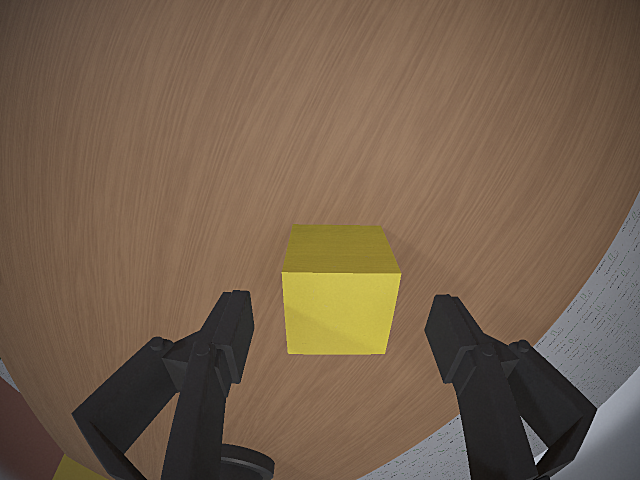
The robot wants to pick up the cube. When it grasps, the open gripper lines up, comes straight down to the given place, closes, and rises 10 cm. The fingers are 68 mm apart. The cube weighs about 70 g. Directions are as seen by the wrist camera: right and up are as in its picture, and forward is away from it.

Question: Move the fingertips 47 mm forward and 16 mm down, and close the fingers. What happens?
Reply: A finger catches its edge, and pushes it aside.

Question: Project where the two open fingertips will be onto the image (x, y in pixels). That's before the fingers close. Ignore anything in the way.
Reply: [273, 319] and [397, 321]

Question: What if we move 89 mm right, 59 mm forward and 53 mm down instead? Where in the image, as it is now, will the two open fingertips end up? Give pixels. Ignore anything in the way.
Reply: [421, 366] and [507, 356]

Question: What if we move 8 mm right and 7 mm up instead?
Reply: [272, 291] and [447, 293]

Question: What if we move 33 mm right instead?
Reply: [340, 311] and [497, 307]

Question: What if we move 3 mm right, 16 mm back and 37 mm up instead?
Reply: [249, 206] and [455, 214]

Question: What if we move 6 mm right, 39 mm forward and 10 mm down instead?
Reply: [281, 311] and [411, 312]

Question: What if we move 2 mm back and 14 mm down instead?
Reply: [253, 347] and [428, 348]

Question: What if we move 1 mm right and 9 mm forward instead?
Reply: [259, 305] and [423, 308]
